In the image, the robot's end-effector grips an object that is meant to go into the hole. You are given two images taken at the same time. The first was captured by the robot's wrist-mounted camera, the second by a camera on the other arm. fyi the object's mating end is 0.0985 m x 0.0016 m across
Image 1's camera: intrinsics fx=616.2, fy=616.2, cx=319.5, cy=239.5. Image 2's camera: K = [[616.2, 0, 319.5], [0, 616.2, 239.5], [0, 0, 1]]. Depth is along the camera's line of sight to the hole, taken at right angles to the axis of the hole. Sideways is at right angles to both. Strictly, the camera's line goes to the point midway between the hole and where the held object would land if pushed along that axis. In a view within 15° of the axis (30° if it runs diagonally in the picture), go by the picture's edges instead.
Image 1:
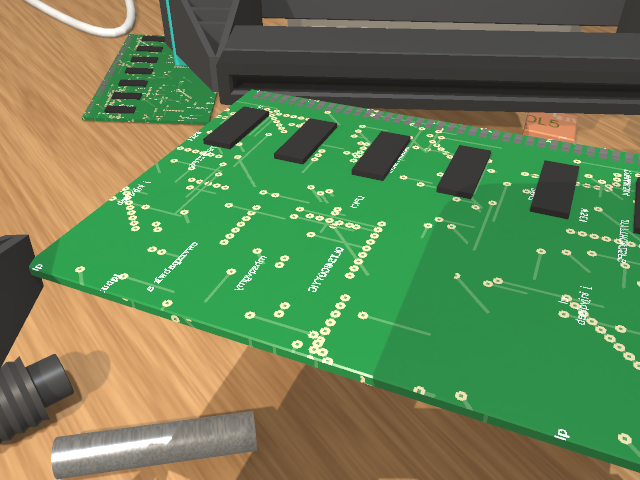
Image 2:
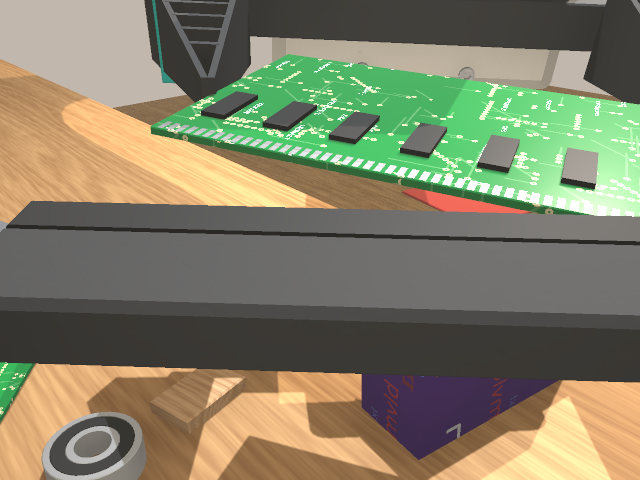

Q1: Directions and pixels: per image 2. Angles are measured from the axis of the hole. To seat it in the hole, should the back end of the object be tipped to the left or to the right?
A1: left

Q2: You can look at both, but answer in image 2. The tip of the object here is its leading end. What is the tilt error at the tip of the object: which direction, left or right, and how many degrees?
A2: Left, 20°
